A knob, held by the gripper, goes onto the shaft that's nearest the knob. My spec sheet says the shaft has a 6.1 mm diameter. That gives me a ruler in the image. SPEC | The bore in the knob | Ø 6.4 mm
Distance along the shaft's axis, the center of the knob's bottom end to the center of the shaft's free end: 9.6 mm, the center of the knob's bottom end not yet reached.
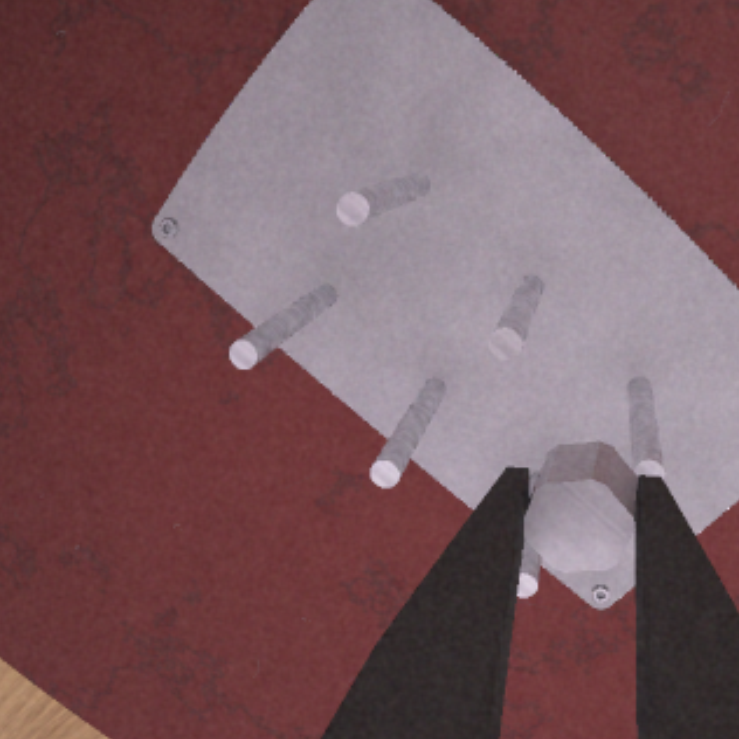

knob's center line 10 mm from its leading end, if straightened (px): (585, 512)
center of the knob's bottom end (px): (586, 485)
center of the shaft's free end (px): (648, 474)

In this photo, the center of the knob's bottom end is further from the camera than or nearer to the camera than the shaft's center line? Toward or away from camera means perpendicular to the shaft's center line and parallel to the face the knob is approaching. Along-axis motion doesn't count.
nearer

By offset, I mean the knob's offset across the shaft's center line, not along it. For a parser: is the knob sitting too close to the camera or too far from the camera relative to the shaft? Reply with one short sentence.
It is too close to the camera.
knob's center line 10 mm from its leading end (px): (580, 515)
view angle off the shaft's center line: 26 degrees

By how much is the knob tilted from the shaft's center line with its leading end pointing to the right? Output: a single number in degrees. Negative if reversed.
+5

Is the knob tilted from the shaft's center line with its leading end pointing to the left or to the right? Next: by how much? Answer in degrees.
right, 5 degrees
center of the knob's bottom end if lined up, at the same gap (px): (651, 497)
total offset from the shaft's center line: 11.9 mm
